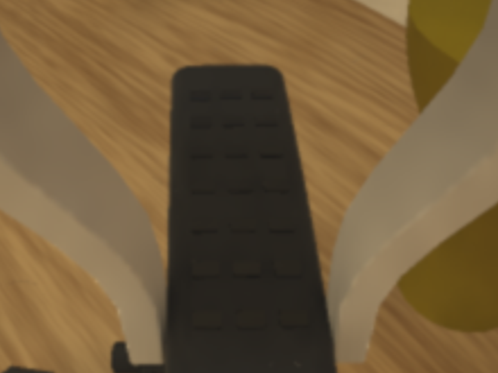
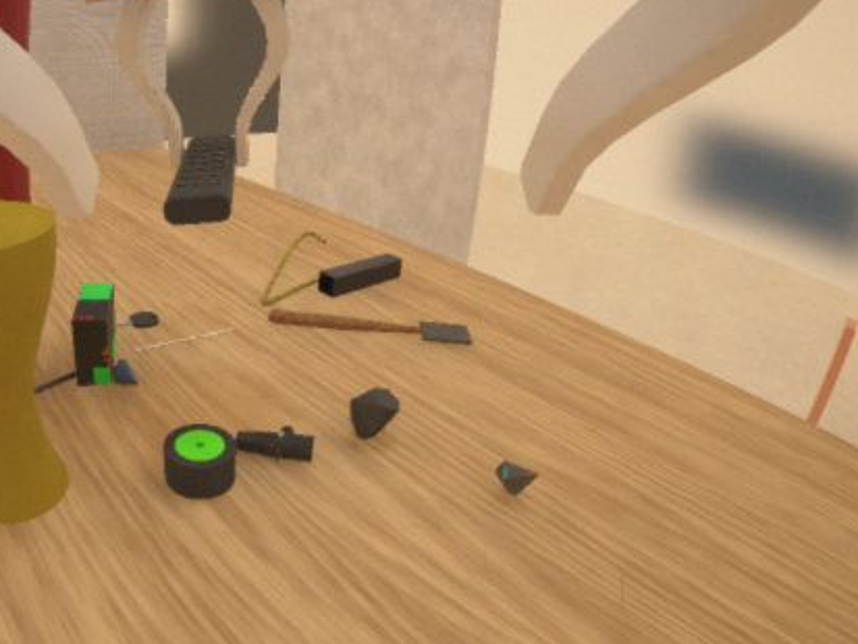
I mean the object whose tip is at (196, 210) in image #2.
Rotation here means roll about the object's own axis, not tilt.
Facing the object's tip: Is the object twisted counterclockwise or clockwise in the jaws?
Counterclockwise
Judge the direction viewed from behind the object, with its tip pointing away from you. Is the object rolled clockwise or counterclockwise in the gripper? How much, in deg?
2.2 deg clockwise
